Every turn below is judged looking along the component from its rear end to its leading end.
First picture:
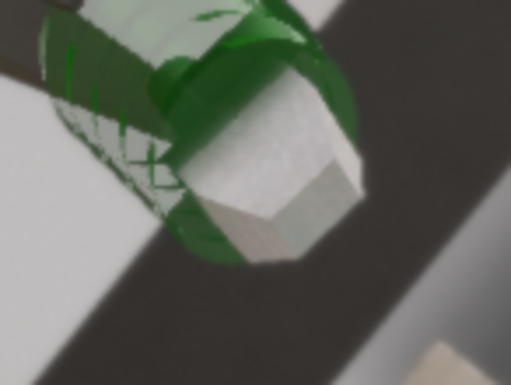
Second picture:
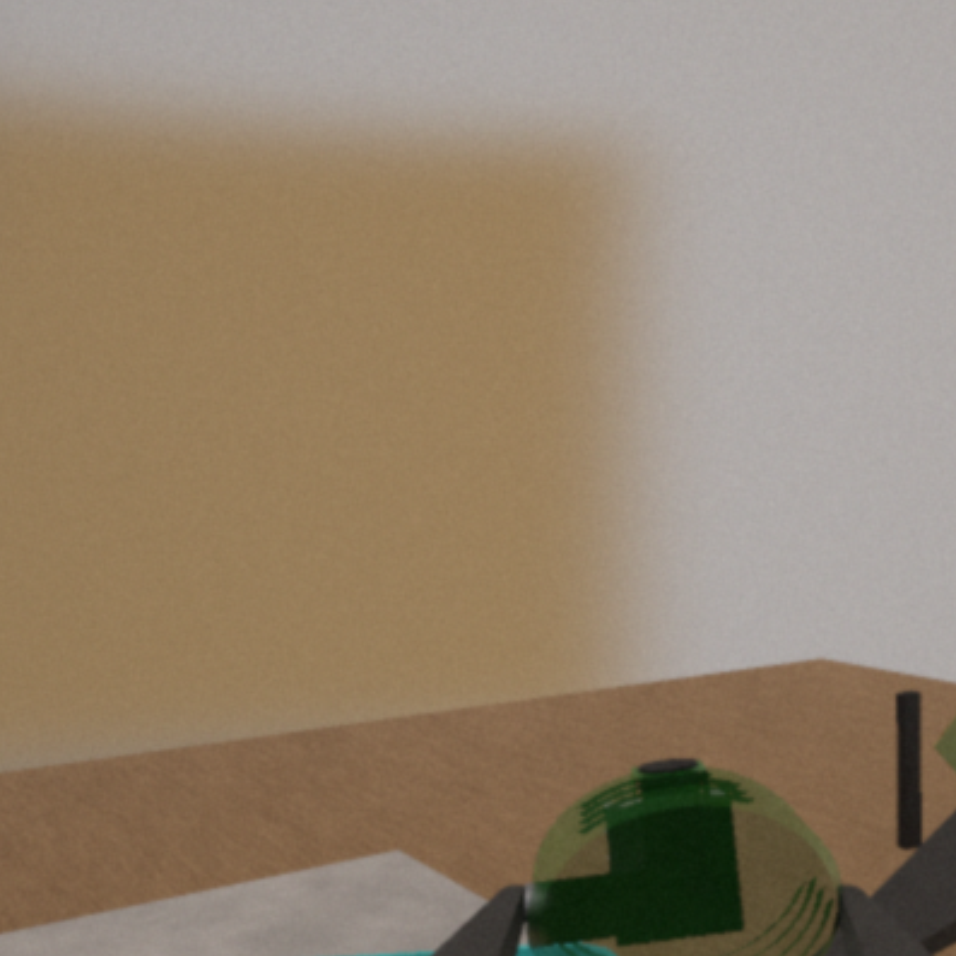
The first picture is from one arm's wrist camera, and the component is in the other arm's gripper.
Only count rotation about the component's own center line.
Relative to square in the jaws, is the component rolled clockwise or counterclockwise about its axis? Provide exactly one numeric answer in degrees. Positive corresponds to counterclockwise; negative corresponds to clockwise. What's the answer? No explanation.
6
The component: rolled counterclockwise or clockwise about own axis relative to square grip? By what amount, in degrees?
Counterclockwise, 6°
